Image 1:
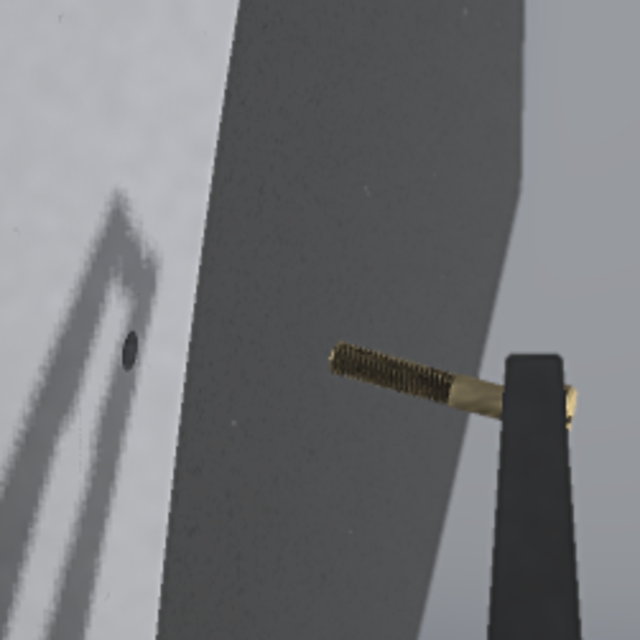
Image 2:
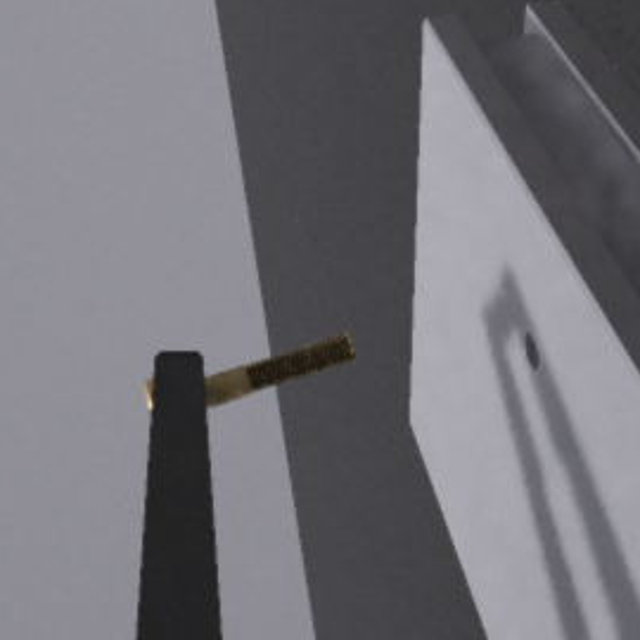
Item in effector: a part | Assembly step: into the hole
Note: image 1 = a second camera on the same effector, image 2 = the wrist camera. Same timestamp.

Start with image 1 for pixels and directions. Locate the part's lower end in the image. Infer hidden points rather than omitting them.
(335, 356)
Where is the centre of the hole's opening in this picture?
(130, 351)
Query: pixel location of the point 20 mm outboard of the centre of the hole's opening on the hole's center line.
(354, 386)
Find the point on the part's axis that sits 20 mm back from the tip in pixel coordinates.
(562, 419)
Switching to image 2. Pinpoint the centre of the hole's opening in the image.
(531, 351)
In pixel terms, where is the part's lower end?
(349, 346)
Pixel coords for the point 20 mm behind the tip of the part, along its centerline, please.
(154, 409)
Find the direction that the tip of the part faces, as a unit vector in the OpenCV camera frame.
[0.95, -0.28, 0.11]
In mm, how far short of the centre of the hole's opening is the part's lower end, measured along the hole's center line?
17.7 mm
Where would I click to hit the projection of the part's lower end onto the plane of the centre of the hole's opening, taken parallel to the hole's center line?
(525, 320)
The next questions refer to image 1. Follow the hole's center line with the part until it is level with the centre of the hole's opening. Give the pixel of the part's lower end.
(141, 326)
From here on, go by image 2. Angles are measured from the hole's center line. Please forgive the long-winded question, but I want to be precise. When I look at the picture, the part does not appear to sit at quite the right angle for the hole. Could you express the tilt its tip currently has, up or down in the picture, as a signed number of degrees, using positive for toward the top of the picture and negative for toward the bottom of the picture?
+9.2°
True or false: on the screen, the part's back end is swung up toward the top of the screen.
False
